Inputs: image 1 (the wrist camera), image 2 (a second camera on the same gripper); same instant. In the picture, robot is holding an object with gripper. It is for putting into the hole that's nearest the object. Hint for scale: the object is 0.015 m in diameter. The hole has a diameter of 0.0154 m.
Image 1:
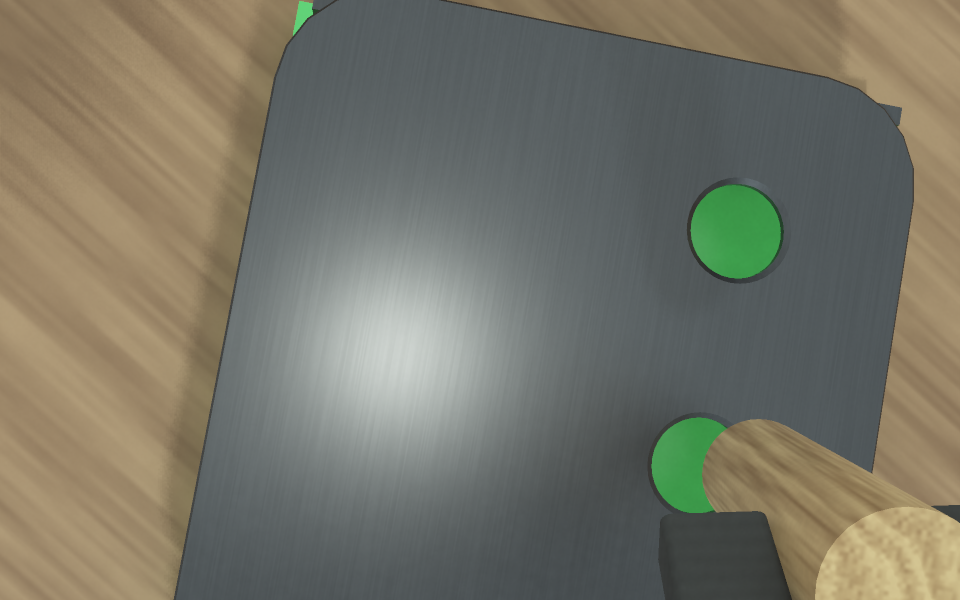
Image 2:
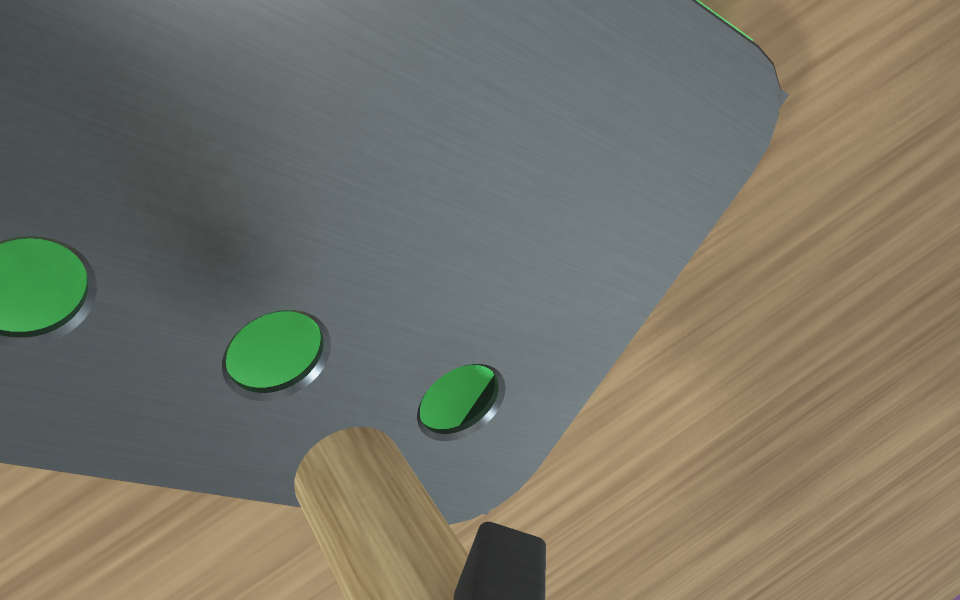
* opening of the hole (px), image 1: [700, 466]
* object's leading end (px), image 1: [758, 475]
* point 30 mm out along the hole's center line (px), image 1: [766, 491]
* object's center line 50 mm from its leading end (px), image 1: [887, 581]
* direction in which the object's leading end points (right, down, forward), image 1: [0.04, -0.02, 1.00]
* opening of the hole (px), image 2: [277, 356]
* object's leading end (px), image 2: [348, 473]
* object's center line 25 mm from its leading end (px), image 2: [418, 595]
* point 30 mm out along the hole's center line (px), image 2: [346, 489]
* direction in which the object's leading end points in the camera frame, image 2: [-0.43, -0.44, 0.79]
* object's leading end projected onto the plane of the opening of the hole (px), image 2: [287, 358]
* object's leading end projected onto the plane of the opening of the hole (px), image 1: [702, 455]
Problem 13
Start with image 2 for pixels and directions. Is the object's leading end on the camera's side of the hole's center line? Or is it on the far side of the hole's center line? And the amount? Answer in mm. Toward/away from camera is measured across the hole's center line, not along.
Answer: far side, 1 mm
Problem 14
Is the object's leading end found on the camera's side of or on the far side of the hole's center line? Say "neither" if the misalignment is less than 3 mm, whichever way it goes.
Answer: neither
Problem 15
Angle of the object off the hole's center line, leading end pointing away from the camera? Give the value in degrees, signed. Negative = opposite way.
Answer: 8
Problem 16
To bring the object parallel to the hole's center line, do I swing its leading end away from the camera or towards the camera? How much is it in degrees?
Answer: towards, 8°
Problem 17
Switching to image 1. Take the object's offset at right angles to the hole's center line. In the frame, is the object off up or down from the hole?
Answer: up
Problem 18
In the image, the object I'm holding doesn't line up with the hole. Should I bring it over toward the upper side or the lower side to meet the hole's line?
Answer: lower
